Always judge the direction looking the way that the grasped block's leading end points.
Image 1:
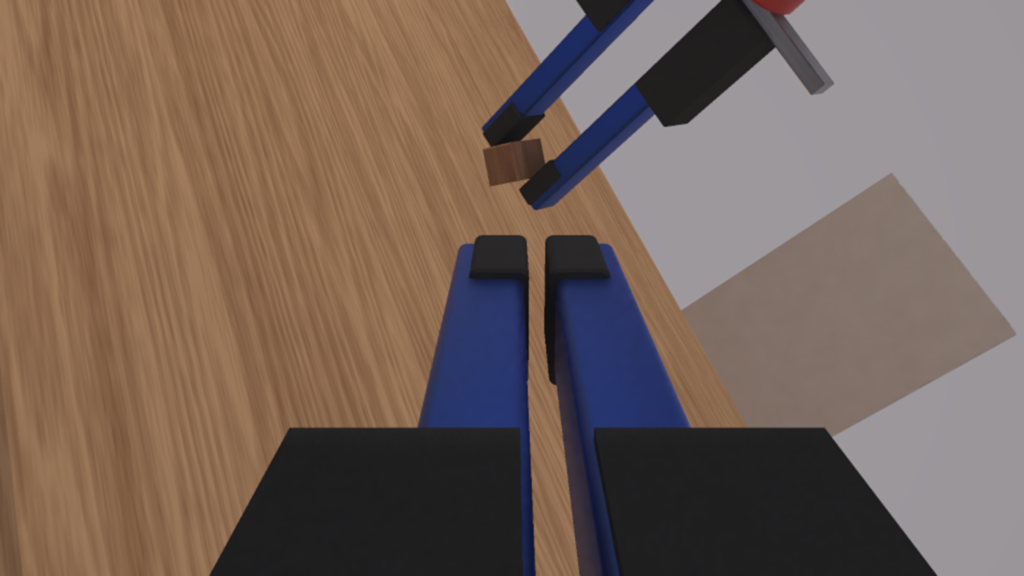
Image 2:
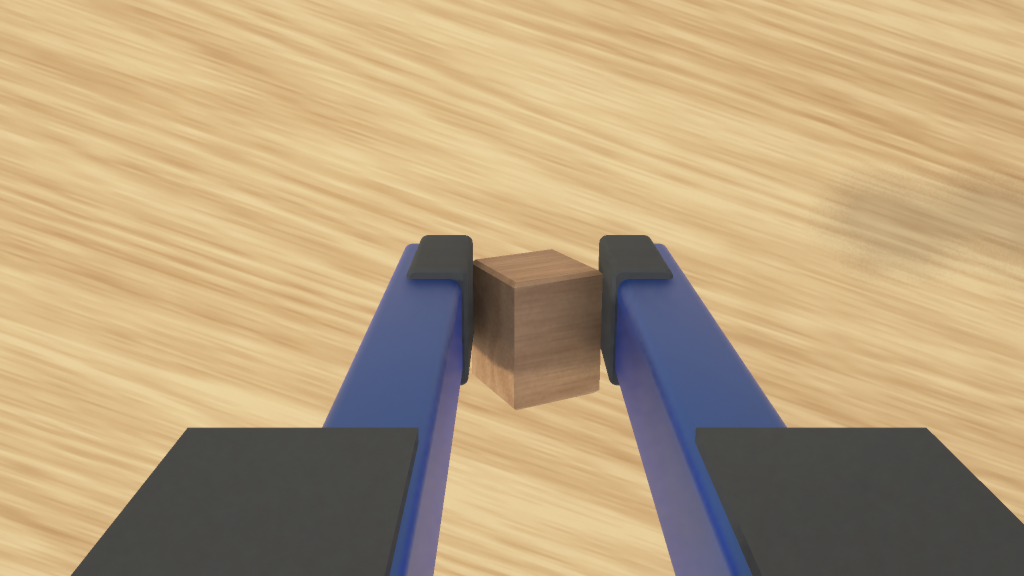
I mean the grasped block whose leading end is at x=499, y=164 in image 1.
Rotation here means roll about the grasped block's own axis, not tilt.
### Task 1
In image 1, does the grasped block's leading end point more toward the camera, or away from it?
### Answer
Toward
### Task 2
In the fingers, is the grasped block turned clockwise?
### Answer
No
